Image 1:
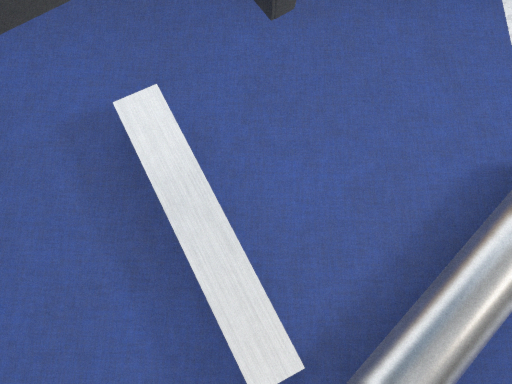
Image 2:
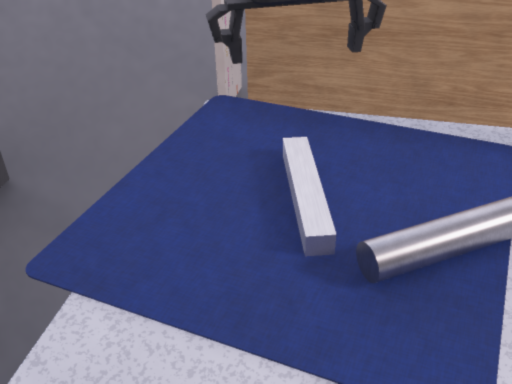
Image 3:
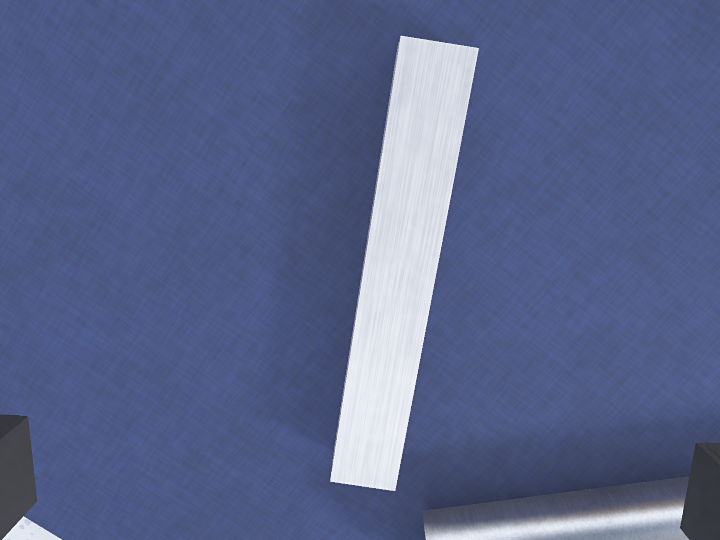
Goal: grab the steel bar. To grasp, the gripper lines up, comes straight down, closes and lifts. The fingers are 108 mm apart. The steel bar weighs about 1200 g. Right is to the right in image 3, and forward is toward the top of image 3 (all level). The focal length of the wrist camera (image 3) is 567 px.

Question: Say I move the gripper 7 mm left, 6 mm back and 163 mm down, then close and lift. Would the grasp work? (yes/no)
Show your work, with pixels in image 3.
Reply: Open fingertips: (229, 270) and (469, 279)
Their height above the table: 8 mm
Way in: clear.
The fingers overlap it by 18 mm from their tips.
Width at the pads: 29 mm
Once gripped, the pads press on it head-on.
Weight: about 1200 g
Center of mass: (396, 277), 1 mm horizontally from the middle of where it's gripped
The pads can hold that.
Answer: yes

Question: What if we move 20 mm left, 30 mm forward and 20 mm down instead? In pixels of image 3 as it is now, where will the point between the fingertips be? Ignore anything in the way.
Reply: (254, 265)

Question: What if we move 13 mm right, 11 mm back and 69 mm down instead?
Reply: (409, 367)

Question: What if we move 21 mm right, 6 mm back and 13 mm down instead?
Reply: (469, 460)

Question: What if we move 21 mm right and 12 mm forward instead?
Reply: (491, 404)
